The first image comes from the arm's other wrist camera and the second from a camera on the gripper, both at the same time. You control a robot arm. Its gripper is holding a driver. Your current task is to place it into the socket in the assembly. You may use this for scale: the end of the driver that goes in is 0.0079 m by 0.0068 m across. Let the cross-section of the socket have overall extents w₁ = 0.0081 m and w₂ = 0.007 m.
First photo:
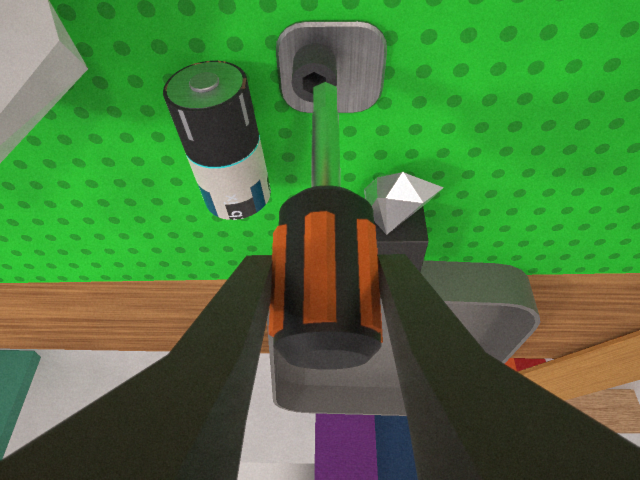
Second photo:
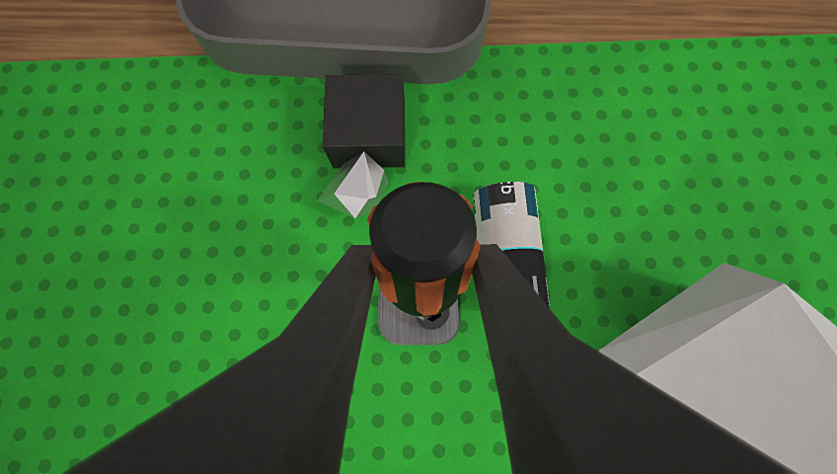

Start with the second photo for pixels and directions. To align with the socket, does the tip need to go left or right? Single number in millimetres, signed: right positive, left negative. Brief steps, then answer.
Tip at (423, 310), socket at (432, 311)
Gap along the axis ≈ 3.6 mm
Pushed straight in, it lands at (423, 311)
Its miss has a component of 8.4 px left
Scale that way ≈ 2.51 px/mm
Offset = 8.4 / 2.51 = 3.3 mm
So: 3.3
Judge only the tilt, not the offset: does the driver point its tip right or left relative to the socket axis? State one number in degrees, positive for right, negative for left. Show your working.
Tip at (423, 310)
50 mm back along its center line: (423, 268)
If it were straight, that would be at (425, 298)
The difference has a component of 1.7 px left
At about 3.55 px/mm, that's 1.7 / 3.55 = 0.5 mm
Its rear end leans asin(0.5 / 50) = 1° that way, so its tip points right
So: 1
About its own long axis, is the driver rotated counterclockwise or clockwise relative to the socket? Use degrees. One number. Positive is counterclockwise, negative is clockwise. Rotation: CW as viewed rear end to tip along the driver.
0
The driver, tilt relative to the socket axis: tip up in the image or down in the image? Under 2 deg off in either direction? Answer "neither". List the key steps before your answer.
Tip at (423, 310)
50 mm back along its center line: (423, 268)
If it were straight, that would be at (425, 298)
The difference has a component of 29.5 px up in the image
At about 3.54 px/mm, that's 29.5 / 3.54 = 8.3 mm
Its rear end leans asin(8.3 / 50) = 10° that way, so its tip points down in the image
So: Down
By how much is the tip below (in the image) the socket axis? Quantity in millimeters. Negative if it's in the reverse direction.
0.0
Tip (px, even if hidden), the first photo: (325, 90)
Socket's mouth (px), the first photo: (314, 83)
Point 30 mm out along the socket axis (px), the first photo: (312, 151)
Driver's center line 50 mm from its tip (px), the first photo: (326, 238)
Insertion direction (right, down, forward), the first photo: [0.01, -0.80, 0.59]
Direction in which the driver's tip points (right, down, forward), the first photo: [0.00, -0.89, 0.45]
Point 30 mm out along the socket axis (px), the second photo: (434, 305)
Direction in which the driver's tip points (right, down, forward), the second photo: [0.01, 0.39, 0.92]
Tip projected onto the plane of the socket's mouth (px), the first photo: (325, 83)
